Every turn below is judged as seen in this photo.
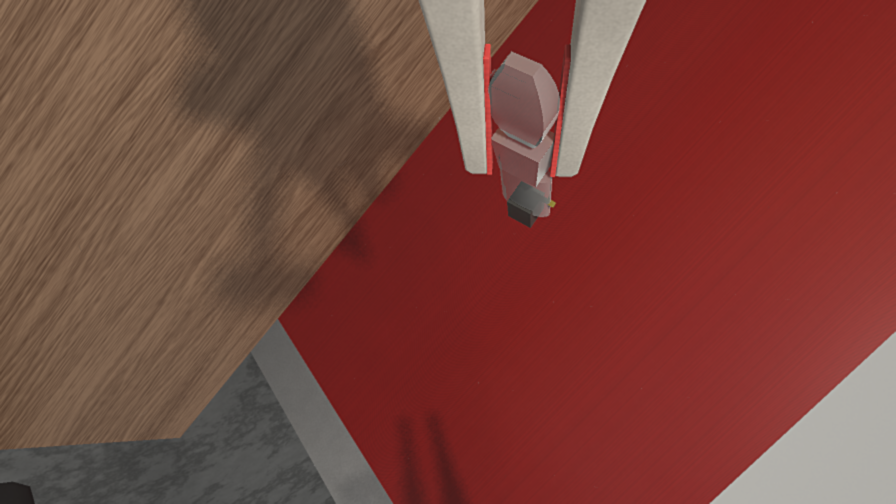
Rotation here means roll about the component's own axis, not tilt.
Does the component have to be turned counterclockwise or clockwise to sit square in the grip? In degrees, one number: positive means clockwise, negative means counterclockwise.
-29.3
